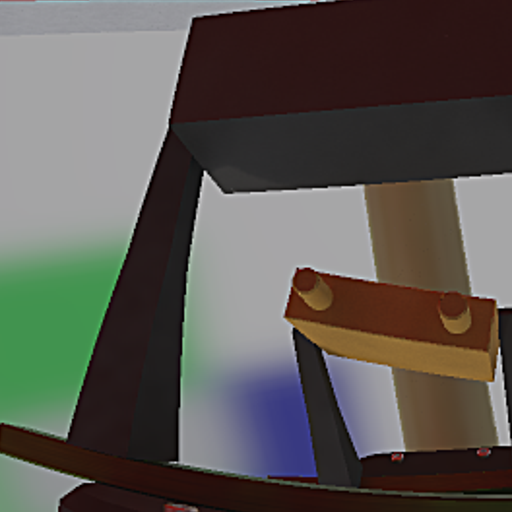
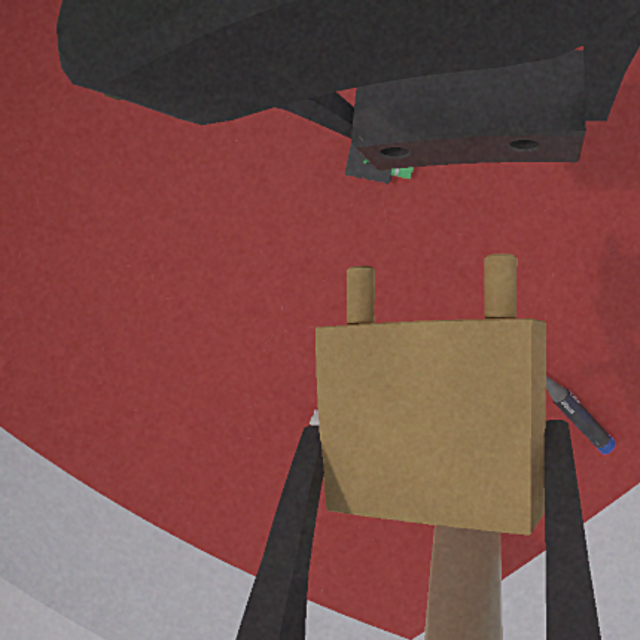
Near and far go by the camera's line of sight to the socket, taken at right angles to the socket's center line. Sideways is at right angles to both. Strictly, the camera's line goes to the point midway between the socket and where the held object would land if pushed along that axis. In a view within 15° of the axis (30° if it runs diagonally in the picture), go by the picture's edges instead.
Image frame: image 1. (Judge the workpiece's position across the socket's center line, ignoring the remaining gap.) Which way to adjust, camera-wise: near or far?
Far.

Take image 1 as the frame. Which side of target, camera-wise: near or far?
Near.

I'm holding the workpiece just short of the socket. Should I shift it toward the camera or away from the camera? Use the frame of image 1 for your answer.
I should shift it away from the camera.

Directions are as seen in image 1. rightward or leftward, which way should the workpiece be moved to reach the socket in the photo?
rightward

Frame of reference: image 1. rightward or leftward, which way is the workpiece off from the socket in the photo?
leftward
